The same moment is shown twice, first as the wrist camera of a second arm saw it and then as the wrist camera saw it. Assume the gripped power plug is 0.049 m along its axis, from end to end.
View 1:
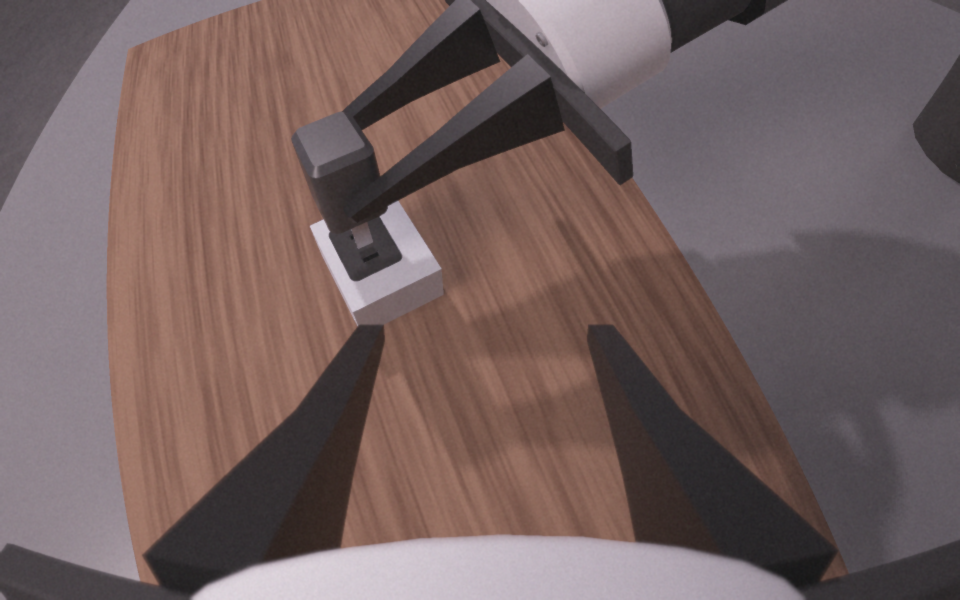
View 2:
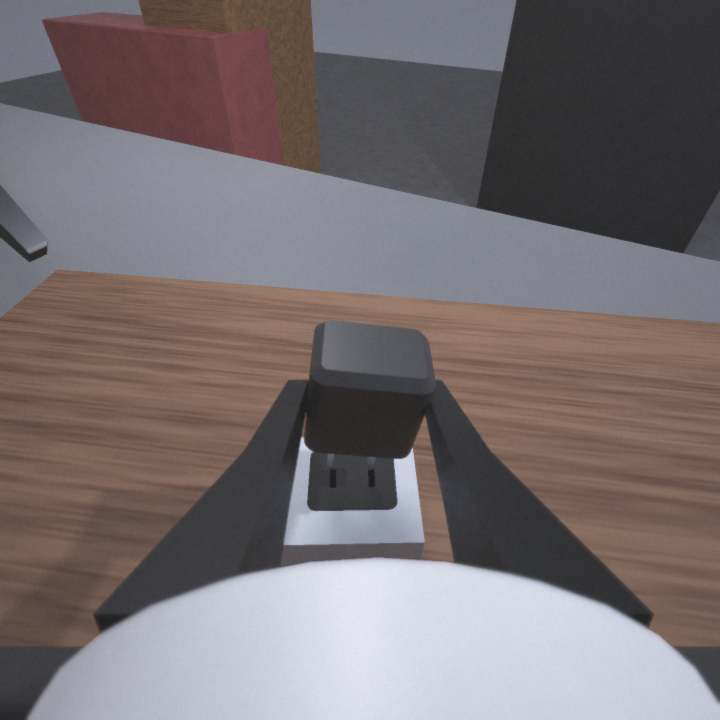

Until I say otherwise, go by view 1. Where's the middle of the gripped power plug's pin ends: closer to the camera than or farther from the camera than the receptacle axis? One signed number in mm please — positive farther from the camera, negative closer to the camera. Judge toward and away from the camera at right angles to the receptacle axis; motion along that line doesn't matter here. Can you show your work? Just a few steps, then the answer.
View 1: lower end at (359,234), receptacle at (364,245)
View 2: lower end at (349,460), receptacle at (352,477)
Let g be the gap along the axis, d the offset away from view 1's camera, and s the offset to the right in view 1
s ≈ -0.7 mm
In view 1 it looks 4.6 mm out along the axis: 0.58 g + 0.82 d = 4.6
In view 2 it looks -0.6 mm across the axis (right is positive): 0.98 d - 0.2 s = -0.6
Solving: g = 9.0 mm, d = -0.8 mm
Final answer: -0.8
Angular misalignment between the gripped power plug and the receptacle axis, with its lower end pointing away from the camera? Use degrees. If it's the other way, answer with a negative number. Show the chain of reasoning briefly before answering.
Lower end at (359,234)
30 mm back along its center line: (341,178)
If it were straight, that would be at (345,185)
The difference has a component of 8.6 px farther from the camera
At about 2.09 px/mm, that's 8.6 / 2.09 = 4.1 mm
Its top leans asin(4.1 / 30) = 8° that way, so its lower end points closer to the camera
Final answer: -8
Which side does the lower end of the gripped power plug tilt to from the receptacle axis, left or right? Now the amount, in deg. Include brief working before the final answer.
Lower end at (359,234)
30 mm back along its center line: (341,178)
If it were straight, that would be at (345,185)
The difference has a component of 2.2 px left
At about 2.85 px/mm, that's 2.2 / 2.85 = 0.8 mm
Its top leans asin(0.8 / 30) = 2° that way, so its lower end points right
Final answer: 2° right
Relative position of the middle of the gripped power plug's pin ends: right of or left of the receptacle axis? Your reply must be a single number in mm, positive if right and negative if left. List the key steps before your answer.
Lower end at (359,234), receptacle at (364,245)
Gap along the axis ≈ 9.0 mm
Pushed straight in, it lands at (363,247)
Its miss has a component of 1.8 px left
Scale that way ≈ 2.46 px/mm
Offset = 1.8 / 2.46 = 0.7 mm
Final answer: -0.7
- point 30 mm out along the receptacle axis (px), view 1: (351,199)
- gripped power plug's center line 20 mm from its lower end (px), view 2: (358,421)
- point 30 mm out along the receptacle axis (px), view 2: (350,421)
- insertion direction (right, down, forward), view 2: [0.00, 0.72, 0.69]
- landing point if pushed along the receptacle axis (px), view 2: (350,475)
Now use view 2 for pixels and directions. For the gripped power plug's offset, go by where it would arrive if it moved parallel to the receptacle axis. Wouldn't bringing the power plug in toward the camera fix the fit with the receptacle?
Yes
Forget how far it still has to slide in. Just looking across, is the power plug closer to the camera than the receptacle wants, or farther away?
farther away
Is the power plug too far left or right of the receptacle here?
left
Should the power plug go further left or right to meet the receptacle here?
right
